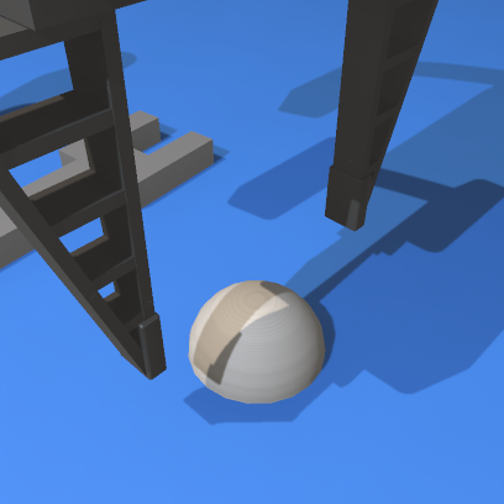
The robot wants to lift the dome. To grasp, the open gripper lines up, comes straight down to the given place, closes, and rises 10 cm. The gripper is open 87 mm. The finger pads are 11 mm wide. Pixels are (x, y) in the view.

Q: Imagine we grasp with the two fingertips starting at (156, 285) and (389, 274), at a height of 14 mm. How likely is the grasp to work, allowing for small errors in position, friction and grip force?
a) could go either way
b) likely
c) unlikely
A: c
